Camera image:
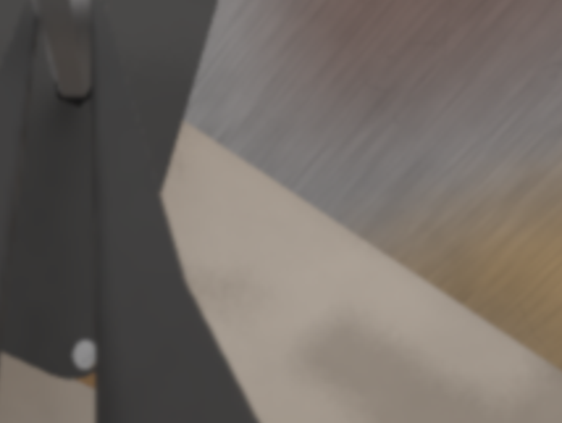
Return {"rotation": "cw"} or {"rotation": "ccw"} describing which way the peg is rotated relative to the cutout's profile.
{"rotation": "ccw"}
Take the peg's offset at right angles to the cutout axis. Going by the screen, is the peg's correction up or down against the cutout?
The correction is up on the screen.
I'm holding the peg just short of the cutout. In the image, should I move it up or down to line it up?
up
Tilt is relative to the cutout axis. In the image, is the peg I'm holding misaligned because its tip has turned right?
Yes
